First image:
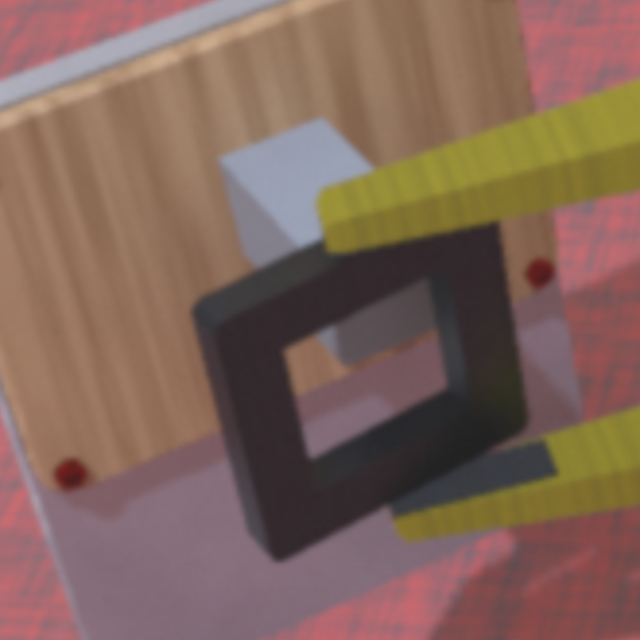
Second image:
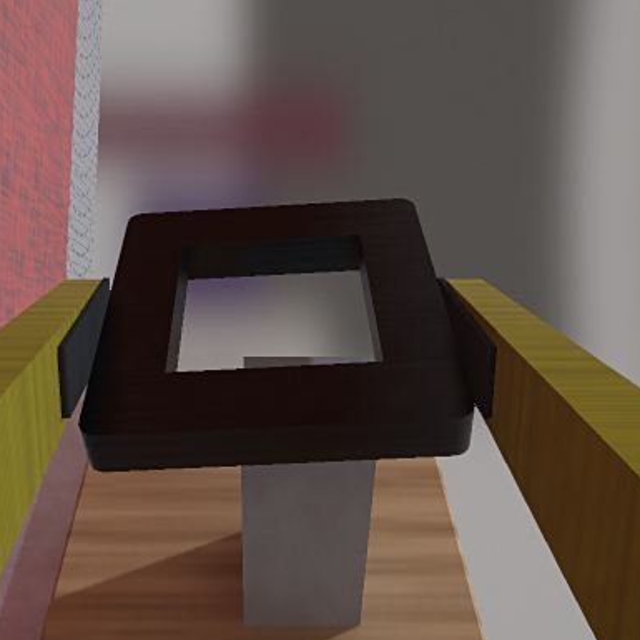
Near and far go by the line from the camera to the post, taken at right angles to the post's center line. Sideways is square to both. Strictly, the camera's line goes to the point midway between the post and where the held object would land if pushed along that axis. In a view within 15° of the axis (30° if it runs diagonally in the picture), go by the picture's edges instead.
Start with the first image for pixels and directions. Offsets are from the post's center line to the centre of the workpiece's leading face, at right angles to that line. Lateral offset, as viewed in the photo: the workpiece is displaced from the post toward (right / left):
Left
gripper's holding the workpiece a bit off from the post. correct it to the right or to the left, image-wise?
to the right
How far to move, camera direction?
0.6 mm toward the camera.
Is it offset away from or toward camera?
Away
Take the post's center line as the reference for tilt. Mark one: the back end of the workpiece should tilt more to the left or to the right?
left
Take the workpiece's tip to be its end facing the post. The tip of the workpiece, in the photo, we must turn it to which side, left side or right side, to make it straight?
right
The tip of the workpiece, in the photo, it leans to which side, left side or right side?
left
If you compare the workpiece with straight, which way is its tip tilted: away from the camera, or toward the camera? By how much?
Toward the camera, 6 degrees
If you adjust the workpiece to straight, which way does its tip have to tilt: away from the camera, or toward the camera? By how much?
Away from the camera, 6 degrees
